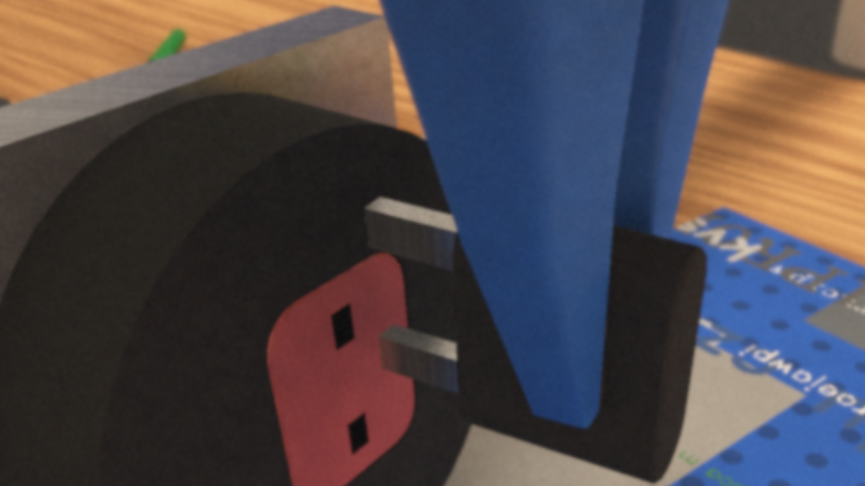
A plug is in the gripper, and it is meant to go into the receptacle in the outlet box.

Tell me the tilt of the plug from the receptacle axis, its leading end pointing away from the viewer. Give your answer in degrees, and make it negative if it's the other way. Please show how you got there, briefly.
Leading end at (378,286)
30 mm back along its center line: (556,338)
If it were straight, that would be at (544,345)
The difference has a component of 9.4 px away from the viewer
At about 3.1 px/mm, that's 9.4 / 3.1 = 3.0 mm
Its rear end leans asin(3.0 / 30) = 6° that way, so its leading end points toward the viewer
So: -6
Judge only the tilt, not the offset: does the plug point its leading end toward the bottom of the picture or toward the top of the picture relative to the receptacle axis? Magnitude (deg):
down, 3°
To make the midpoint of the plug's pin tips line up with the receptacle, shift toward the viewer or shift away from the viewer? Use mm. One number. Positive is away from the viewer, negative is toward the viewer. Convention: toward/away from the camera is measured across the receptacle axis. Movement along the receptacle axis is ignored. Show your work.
Leading end at (378,286), receptacle at (351,382)
Gap along the axis ≈ 7.1 mm
Pushed straight in, it lands at (343,274)
Its miss has a component of 46.3 px toward the viewer
Scale that way ≈ 3.87 px/mm
Offset = 46.3 / 3.87 = 12.0 mm
So: 12.0
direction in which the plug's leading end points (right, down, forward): [-0.91, -0.29, 0.30]
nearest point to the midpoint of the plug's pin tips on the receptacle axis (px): (384,396)
